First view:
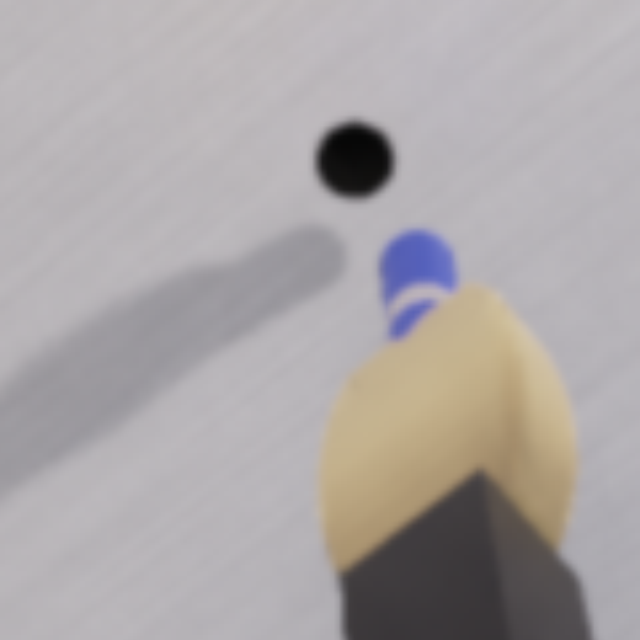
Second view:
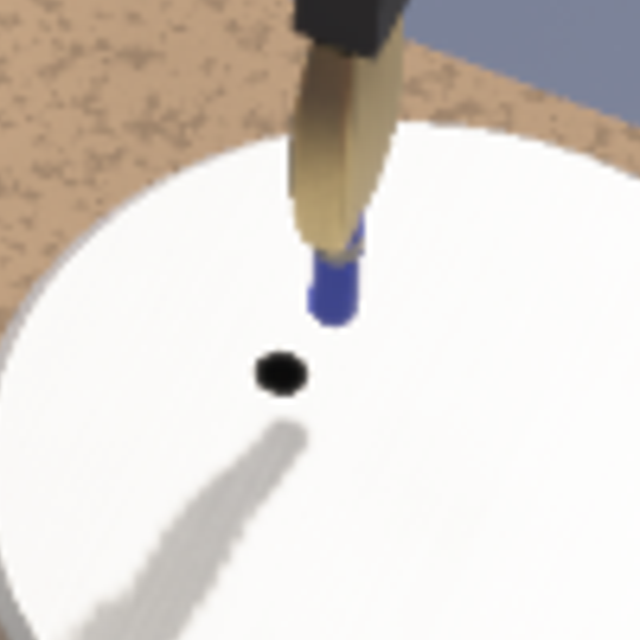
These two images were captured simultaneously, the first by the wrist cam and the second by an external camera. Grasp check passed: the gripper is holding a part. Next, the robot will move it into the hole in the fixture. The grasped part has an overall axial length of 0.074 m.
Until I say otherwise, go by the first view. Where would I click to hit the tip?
x=417, y=265

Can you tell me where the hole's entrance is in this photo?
x=355, y=160

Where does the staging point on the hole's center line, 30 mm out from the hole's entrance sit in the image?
x=378, y=383

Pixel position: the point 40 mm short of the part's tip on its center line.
x=461, y=584

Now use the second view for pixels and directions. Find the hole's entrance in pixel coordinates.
x=281, y=373

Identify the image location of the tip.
x=333, y=308

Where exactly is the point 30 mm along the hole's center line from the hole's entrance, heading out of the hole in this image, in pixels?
x=305, y=166

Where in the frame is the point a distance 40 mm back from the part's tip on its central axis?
x=353, y=4

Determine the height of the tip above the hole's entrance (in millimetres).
10.5 mm

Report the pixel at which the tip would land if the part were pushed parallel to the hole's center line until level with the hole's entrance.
x=324, y=379

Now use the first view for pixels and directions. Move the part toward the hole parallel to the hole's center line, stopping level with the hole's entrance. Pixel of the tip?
x=407, y=194

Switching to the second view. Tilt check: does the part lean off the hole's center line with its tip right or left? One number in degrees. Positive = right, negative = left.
2.0

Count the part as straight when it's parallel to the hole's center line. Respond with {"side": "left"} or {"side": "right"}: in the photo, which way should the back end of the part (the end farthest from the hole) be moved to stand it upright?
{"side": "right"}

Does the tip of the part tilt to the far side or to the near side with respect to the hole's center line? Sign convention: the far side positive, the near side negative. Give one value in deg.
-2.2

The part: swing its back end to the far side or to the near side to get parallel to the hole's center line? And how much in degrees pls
near side, 2.2 deg
